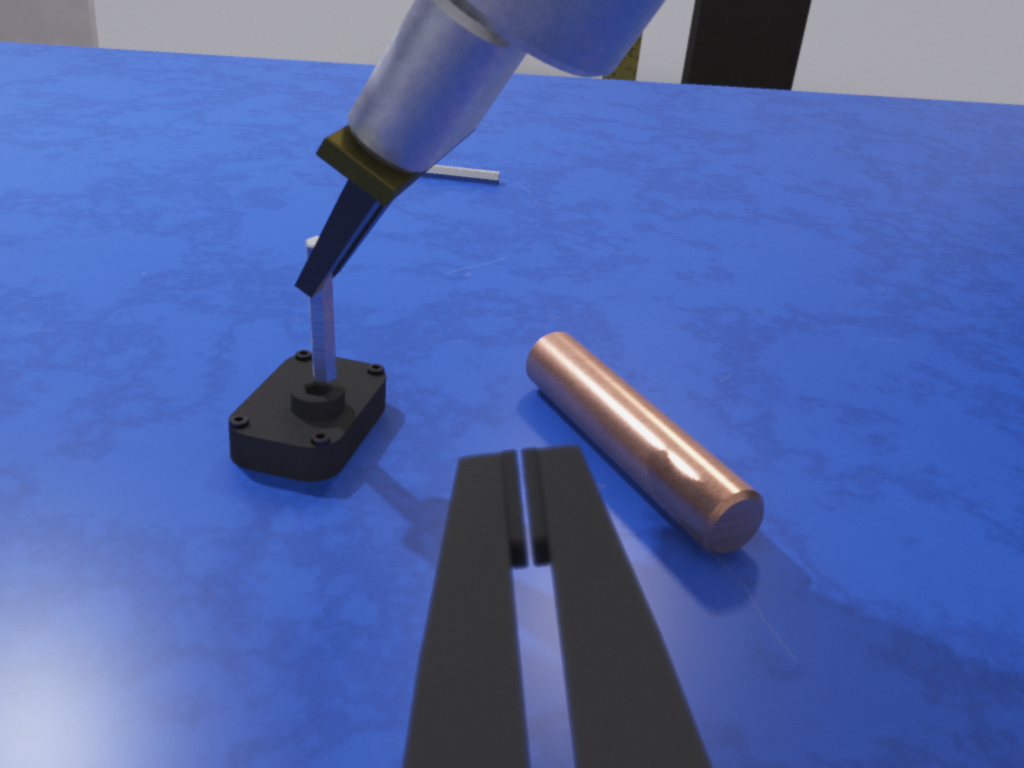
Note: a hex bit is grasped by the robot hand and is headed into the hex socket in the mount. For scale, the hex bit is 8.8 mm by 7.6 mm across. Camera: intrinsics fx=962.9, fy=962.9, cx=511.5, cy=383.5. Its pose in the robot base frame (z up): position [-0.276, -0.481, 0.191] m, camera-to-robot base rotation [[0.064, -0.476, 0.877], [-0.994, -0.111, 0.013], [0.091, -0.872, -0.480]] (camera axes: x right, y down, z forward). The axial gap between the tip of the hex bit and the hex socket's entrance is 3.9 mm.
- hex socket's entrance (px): [317, 388]
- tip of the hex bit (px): [324, 376]
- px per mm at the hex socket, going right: 2.9
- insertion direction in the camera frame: [-0.09, 0.87, 0.48]
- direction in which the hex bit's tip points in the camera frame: [-0.07, 0.82, 0.57]
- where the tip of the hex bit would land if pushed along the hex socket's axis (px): [325, 386]
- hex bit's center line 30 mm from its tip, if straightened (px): [324, 298]

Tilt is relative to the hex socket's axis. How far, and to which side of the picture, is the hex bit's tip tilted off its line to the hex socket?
2.3° to the right

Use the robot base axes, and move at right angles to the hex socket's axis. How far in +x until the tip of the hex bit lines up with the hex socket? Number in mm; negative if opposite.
-2.0

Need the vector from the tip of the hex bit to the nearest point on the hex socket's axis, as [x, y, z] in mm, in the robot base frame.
[-2.0, 2.0, 0.0]

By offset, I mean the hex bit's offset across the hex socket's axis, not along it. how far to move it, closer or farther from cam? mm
closer, 1.5 mm

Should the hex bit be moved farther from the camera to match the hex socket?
No

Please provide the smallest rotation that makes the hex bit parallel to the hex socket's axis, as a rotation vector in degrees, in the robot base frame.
[1, 6, 0]
